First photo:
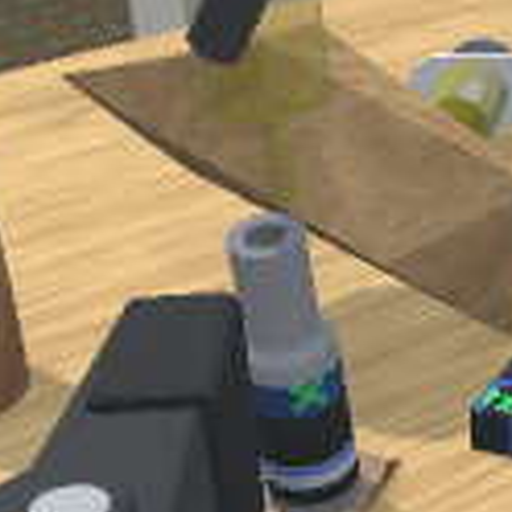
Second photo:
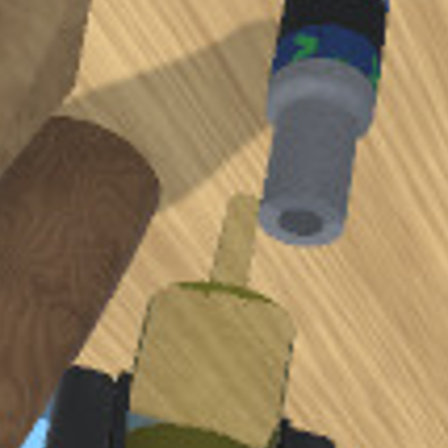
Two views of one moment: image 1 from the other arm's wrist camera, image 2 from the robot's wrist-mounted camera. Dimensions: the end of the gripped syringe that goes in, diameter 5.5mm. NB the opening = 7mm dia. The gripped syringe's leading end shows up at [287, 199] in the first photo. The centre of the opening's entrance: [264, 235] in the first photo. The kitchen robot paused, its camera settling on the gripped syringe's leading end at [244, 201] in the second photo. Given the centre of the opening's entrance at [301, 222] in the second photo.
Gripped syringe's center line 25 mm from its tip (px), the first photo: [263, 63]
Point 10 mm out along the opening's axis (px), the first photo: [254, 182]
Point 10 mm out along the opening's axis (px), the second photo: [291, 278]
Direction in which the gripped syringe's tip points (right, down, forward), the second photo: [0.18, -0.85, 0.49]
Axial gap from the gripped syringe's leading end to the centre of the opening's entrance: 0.9 mm
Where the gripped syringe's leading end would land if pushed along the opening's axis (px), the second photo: [245, 197]
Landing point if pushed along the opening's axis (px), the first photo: [288, 204]
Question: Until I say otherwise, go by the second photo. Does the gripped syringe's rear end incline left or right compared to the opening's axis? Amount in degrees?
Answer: 0 deg
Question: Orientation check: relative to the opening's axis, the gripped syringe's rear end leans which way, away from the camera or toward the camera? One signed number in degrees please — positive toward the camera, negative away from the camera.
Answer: 0
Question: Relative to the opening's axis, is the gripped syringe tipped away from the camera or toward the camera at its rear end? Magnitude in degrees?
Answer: 0 deg
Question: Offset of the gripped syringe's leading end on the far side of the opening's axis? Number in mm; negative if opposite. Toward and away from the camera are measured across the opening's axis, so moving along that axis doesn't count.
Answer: -4.0
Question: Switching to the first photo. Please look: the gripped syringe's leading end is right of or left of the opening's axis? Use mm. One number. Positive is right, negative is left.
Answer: 4.7
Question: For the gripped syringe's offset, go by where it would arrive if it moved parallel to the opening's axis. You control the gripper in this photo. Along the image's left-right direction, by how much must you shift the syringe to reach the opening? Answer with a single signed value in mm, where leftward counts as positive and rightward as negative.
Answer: +4.7 mm
